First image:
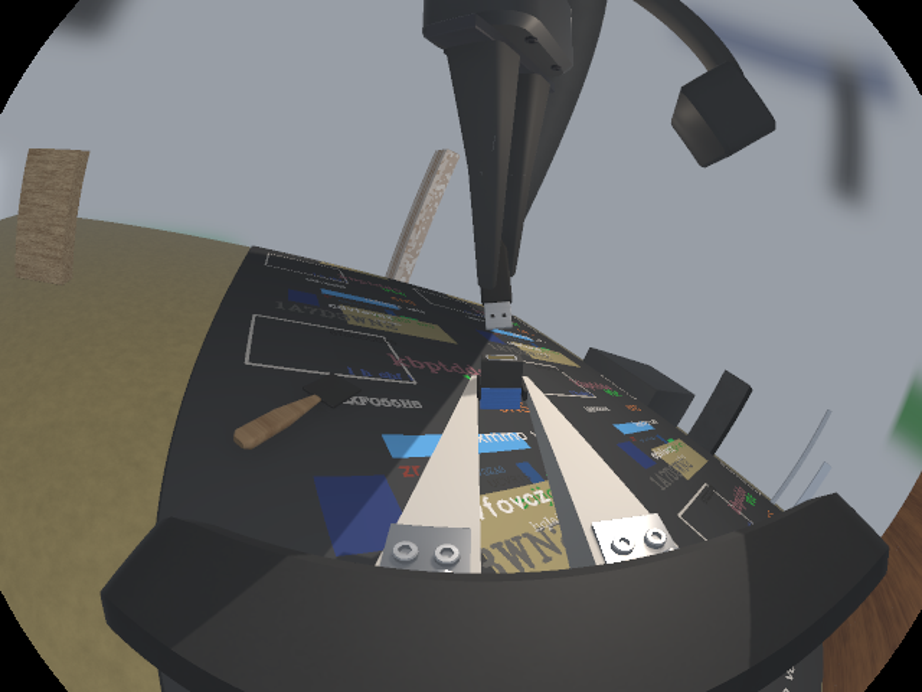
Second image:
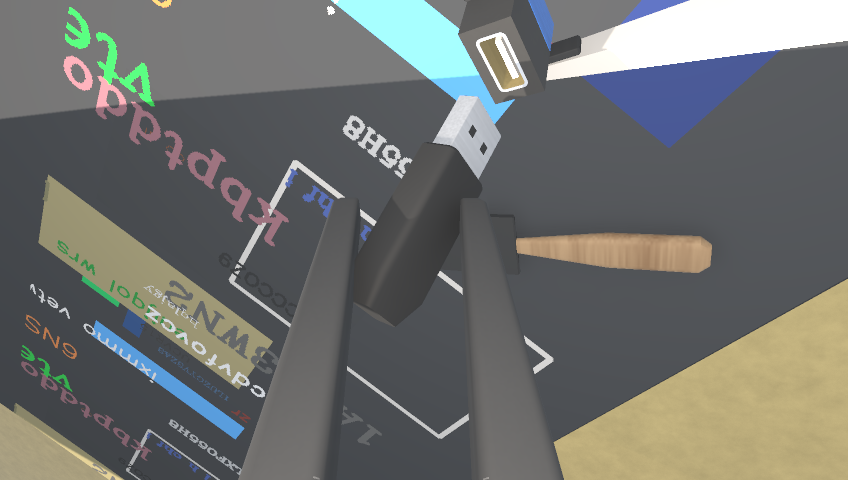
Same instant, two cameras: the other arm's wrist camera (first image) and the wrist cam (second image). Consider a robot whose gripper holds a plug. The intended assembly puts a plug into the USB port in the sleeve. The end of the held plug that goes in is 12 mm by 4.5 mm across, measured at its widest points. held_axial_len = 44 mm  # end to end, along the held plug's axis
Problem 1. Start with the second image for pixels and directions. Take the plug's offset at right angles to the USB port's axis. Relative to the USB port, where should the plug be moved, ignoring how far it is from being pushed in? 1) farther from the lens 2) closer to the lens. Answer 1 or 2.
2
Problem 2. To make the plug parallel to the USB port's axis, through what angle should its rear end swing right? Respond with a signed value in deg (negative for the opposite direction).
15
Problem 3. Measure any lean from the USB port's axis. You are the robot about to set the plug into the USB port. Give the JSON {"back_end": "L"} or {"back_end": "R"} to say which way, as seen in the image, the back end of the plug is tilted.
{"back_end": "L"}
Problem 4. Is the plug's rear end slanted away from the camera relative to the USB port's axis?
yes
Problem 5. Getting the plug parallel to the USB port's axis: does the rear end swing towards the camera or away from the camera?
towards
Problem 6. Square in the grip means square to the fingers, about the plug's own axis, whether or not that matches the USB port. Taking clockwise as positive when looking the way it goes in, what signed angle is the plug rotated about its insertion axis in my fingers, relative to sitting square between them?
-32°
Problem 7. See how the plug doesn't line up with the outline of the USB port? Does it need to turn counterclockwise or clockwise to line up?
counterclockwise
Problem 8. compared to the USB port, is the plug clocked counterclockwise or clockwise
clockwise
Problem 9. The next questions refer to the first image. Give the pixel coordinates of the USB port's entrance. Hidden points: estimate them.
[501, 357]
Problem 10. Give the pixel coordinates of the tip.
[499, 328]
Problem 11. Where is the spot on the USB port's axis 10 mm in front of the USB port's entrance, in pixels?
[502, 336]
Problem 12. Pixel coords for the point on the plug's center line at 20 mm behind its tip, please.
[495, 286]
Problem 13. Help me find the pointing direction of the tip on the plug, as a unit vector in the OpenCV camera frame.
[0.07, 0.99, -0.09]
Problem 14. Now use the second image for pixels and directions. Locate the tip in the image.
[481, 115]
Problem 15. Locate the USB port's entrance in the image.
[502, 63]
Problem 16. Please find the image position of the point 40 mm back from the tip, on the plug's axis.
[383, 292]
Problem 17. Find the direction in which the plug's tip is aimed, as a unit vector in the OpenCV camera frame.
[0.46, -0.84, 0.27]
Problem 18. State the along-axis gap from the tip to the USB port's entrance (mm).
12.9 mm
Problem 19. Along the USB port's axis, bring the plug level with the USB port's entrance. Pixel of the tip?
[490, 73]
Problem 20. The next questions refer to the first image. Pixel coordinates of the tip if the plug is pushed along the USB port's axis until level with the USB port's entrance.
[498, 355]
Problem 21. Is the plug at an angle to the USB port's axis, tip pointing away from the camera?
no
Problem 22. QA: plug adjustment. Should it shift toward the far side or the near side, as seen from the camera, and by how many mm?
Near side, 3.1 mm
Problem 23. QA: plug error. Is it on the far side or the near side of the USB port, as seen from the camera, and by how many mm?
Far side, 3.1 mm
